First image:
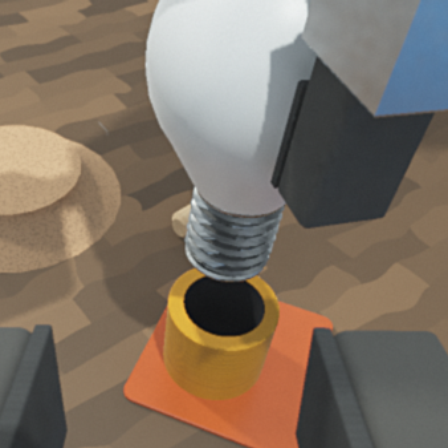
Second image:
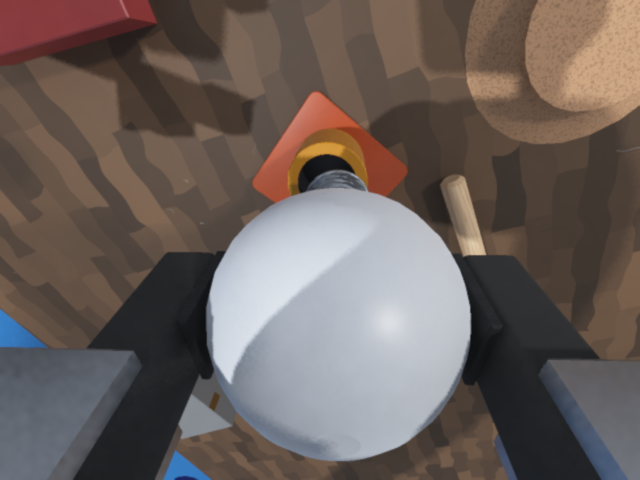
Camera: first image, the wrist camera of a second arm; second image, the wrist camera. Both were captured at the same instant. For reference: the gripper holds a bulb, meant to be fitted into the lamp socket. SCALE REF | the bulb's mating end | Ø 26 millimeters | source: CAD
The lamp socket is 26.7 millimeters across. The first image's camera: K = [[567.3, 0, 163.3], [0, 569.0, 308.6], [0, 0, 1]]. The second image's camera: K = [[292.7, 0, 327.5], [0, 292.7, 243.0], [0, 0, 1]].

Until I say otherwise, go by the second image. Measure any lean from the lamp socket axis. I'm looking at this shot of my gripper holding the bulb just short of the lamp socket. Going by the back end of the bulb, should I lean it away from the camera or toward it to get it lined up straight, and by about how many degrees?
Toward the camera, 2°
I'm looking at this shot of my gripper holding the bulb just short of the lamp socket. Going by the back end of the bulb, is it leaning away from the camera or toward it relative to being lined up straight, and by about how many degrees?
Away from the camera, 2°
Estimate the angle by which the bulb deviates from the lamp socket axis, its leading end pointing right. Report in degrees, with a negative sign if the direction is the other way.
-1
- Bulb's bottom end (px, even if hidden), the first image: [225, 253]
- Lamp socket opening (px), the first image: [224, 303]
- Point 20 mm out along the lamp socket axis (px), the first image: [233, 260]
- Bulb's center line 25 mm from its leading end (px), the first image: [241, 186]
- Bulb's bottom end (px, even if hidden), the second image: [337, 199]
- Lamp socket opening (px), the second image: [327, 184]
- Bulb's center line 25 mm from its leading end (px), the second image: [337, 233]
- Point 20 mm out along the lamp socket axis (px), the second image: [324, 202]
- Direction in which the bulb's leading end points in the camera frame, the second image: [0.03, -0.56, 0.83]
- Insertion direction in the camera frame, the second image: [0.05, -0.53, 0.85]
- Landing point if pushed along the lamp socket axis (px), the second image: [338, 183]
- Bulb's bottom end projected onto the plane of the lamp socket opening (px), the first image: [218, 292]
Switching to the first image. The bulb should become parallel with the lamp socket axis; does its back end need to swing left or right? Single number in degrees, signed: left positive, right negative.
1
